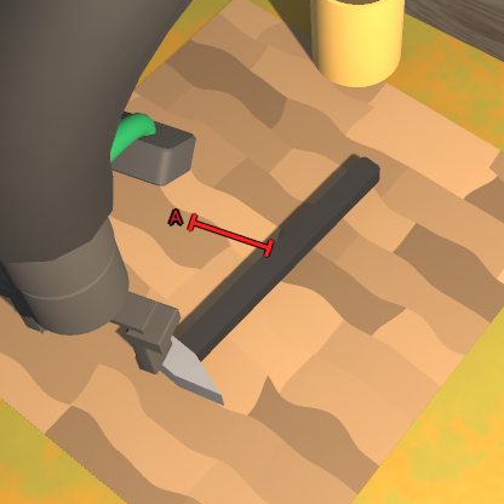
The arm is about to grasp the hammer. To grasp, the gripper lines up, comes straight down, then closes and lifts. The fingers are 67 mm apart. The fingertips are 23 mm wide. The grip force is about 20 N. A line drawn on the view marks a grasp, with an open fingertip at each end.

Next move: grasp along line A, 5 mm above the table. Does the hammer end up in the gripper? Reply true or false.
false
